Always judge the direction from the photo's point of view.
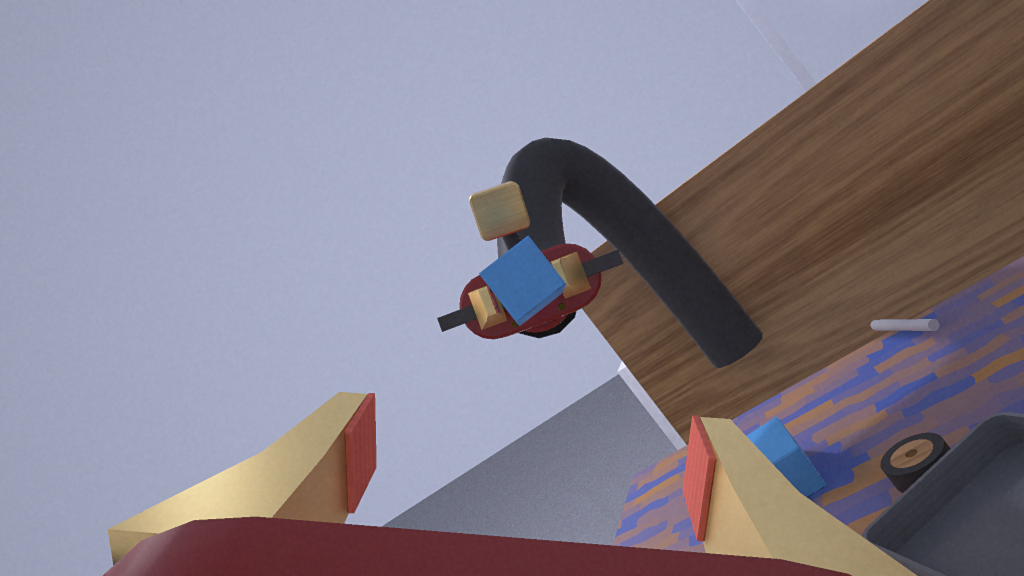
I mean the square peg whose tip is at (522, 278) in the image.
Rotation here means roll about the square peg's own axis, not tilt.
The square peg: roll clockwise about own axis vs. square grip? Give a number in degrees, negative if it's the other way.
-17.2

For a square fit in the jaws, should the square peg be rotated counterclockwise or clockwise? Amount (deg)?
17.2° clockwise
